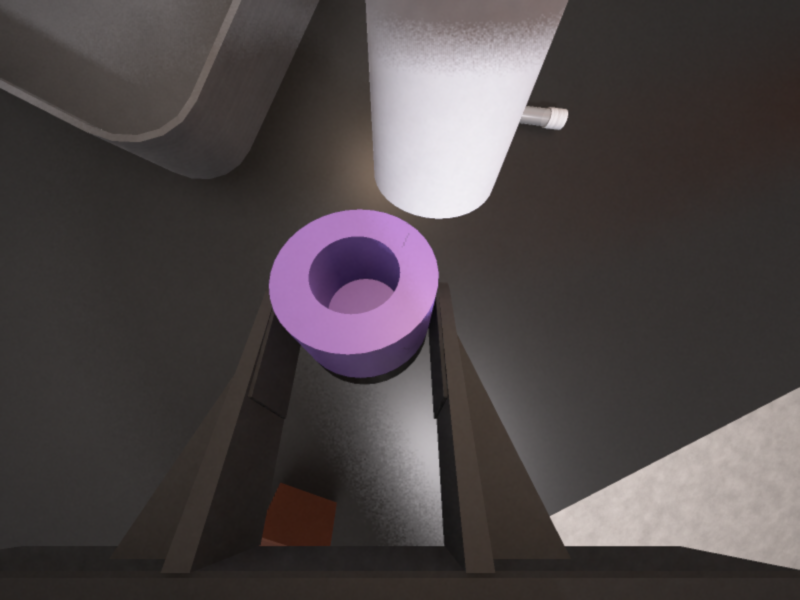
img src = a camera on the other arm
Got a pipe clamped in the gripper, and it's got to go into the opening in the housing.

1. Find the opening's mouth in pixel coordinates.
x=354, y=272
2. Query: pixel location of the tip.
x=434, y=172
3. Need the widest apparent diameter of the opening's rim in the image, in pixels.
92
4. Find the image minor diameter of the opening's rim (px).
77
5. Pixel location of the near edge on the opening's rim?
x=354, y=314
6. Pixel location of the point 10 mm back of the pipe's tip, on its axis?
x=448, y=88
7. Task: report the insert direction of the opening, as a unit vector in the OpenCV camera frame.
[0.00, 0.45, 0.89]
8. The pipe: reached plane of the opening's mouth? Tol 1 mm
no
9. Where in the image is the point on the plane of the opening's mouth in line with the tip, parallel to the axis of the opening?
x=424, y=252
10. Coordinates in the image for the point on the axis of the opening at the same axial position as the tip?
x=334, y=196
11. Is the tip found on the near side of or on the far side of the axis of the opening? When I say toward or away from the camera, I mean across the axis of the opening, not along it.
far side
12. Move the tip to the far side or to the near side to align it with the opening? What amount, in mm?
3.5 mm to the near side
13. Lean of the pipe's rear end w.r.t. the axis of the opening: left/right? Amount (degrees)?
2° right
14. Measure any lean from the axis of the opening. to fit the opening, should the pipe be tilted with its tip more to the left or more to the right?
right
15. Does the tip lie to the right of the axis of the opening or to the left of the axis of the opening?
right
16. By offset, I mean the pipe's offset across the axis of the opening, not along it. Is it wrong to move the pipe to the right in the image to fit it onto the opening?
Yes
